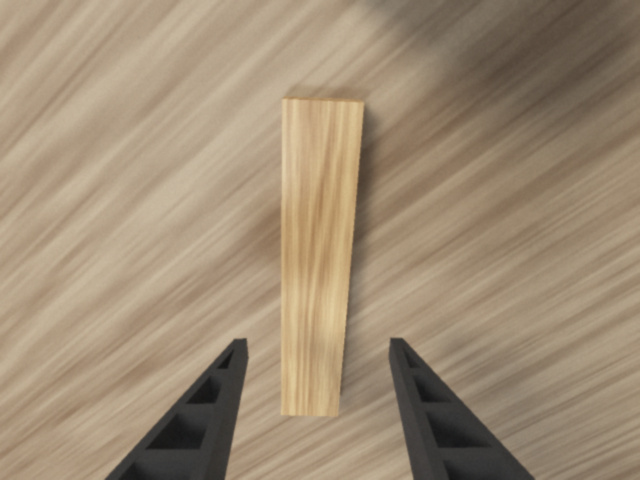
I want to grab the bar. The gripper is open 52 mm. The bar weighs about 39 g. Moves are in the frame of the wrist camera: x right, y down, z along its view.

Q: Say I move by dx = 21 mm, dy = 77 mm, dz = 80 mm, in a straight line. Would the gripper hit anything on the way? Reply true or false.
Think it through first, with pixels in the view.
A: Path of the gripper's tip: (318, 348) to (355, 444)
Height above the table: 50 mm to 10 mm
Nothing is in the way.
Answer: false
